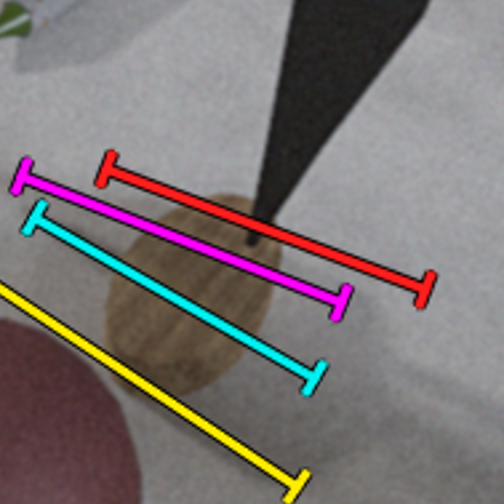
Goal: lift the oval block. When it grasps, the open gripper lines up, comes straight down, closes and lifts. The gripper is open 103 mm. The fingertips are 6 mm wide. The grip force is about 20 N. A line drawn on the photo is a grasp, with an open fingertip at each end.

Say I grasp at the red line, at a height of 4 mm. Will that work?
No
